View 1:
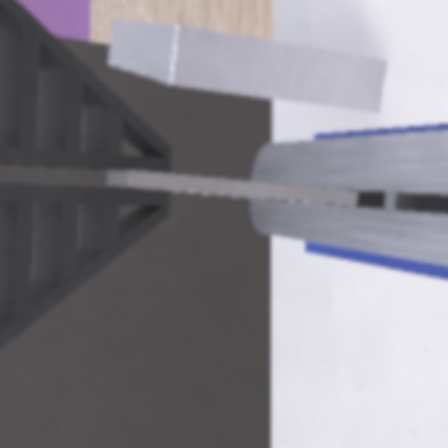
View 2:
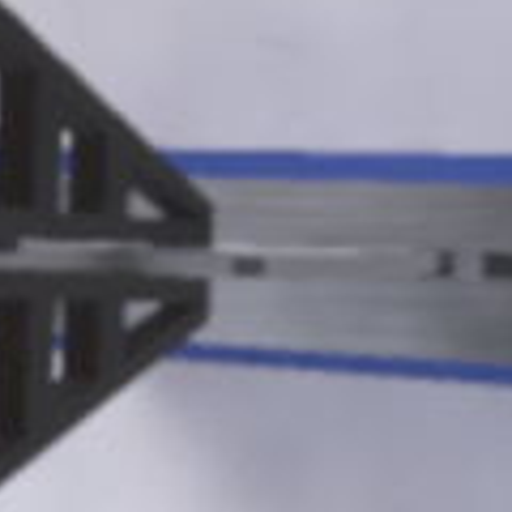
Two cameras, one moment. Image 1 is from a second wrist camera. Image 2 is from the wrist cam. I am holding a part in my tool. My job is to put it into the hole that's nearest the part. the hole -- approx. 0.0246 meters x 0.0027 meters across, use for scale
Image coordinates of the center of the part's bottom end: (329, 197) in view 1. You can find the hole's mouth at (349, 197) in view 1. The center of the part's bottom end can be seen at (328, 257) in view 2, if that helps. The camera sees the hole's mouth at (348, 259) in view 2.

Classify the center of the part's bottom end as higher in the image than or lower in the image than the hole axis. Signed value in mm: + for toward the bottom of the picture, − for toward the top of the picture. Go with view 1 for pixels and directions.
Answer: +0.2

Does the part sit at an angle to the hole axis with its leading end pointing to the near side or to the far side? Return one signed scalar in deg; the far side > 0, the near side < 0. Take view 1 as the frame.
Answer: -4

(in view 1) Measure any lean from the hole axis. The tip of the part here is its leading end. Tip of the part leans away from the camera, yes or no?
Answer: No

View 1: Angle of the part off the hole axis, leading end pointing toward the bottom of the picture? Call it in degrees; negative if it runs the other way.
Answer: 0

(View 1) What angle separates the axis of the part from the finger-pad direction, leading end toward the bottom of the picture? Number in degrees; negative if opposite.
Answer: +2
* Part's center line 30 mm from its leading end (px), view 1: (130, 179)
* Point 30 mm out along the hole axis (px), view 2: (160, 261)
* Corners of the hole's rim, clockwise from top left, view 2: (248, 241), (454, 250), (454, 278), (248, 267)
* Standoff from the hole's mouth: 3.5 mm
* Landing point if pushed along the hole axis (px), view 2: (347, 257)
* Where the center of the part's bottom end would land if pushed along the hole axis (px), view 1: (349, 199)
